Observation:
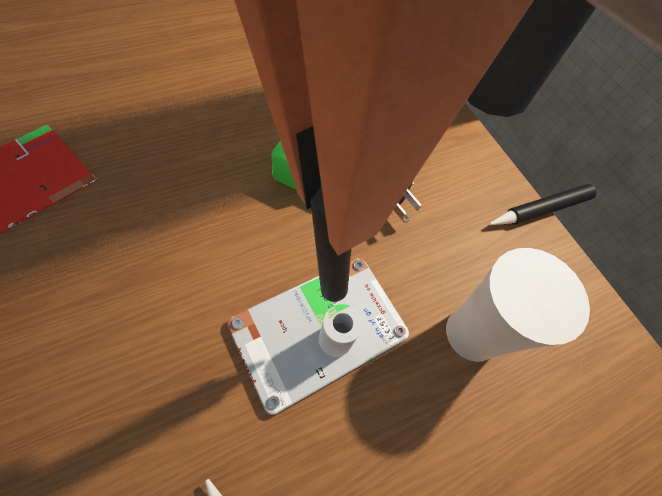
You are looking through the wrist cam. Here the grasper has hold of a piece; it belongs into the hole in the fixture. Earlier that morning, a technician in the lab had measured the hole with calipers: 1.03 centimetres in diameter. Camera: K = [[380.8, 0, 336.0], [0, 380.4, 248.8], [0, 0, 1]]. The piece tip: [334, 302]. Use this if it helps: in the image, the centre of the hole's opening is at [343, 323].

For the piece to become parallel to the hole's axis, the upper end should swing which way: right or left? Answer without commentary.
Right

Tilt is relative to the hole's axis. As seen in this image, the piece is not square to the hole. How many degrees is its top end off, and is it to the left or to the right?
5 degrees, to the left

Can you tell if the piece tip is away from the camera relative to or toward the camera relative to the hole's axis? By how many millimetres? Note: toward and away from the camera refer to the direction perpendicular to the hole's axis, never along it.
Away, 7 mm

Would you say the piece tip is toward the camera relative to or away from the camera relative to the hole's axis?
Away

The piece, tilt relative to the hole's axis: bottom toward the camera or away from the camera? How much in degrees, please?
Away, 4°

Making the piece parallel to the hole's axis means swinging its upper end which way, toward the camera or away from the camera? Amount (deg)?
Away, 4°

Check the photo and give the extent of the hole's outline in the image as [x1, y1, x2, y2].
[332, 313, 353, 333]

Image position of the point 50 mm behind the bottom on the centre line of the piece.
[333, 261]

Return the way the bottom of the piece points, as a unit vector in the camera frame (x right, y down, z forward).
[0.00, 0.43, 0.90]

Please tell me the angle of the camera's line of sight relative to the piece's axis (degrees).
17°

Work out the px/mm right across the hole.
2.0

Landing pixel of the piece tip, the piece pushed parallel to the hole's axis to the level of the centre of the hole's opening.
[333, 305]

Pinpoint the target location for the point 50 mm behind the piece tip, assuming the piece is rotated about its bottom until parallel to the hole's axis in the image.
[348, 258]

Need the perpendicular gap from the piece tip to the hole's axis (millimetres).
10 mm
